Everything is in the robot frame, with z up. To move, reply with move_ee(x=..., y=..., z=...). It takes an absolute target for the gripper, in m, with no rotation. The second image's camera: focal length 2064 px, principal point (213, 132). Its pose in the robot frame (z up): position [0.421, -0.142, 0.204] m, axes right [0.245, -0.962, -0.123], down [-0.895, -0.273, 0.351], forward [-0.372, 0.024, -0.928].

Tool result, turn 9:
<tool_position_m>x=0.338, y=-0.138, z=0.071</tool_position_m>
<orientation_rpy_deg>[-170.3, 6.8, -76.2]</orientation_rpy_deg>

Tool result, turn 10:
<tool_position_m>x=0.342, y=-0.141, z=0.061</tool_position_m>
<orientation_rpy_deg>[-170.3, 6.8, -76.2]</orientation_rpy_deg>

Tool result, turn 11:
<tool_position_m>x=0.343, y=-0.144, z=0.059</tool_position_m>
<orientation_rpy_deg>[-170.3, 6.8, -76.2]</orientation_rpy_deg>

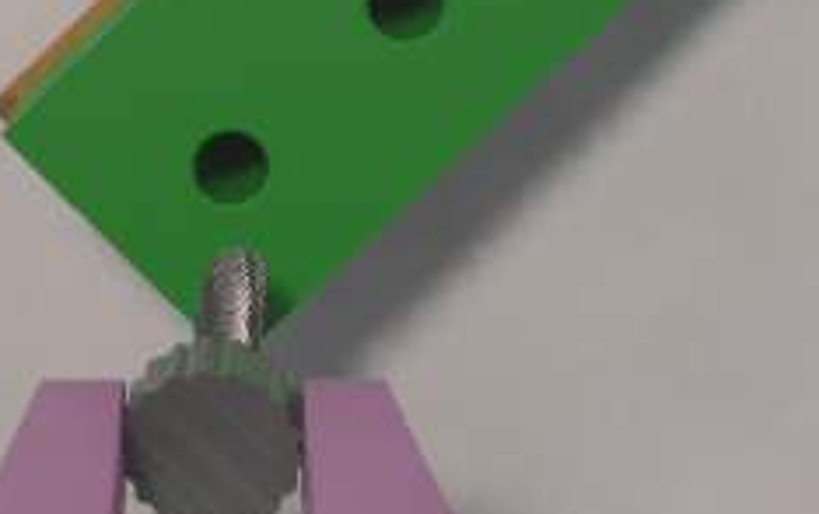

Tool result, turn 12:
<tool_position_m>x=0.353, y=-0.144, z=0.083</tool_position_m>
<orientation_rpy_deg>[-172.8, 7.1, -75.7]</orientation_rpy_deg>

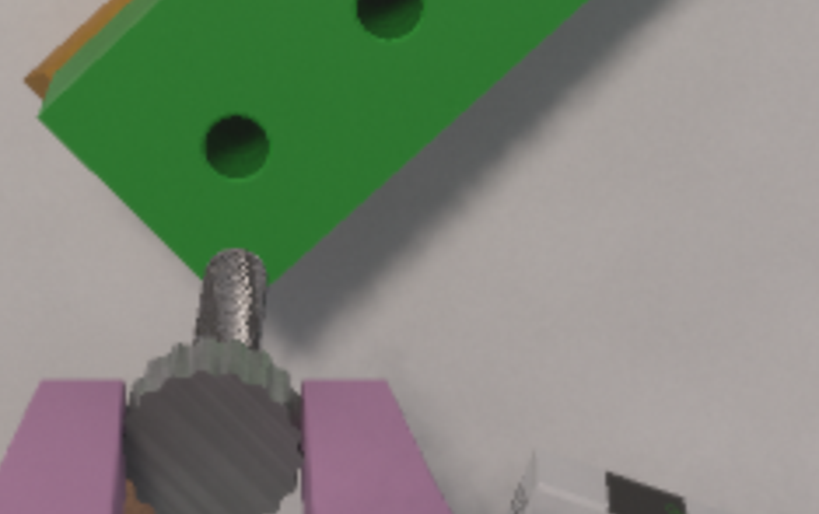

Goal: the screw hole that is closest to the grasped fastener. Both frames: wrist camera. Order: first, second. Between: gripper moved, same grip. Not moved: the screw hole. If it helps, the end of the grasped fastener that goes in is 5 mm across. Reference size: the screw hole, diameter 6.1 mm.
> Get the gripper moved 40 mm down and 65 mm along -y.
move_ee(x=0.353, y=-0.209, z=0.043)
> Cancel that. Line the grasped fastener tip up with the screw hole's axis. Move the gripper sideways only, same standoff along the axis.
move_ee(x=0.354, y=-0.144, z=0.083)
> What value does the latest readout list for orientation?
[-172.8, 7.1, -75.7]
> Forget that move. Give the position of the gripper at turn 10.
x=0.342, y=-0.141, z=0.061
